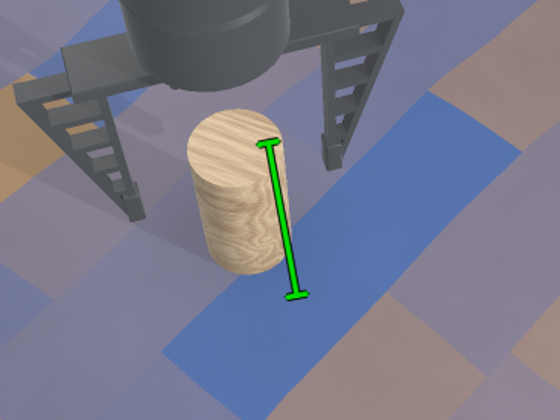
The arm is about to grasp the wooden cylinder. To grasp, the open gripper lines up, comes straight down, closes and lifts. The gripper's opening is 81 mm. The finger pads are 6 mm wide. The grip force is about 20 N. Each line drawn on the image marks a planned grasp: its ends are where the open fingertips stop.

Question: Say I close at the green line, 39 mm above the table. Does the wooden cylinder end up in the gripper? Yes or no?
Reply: No
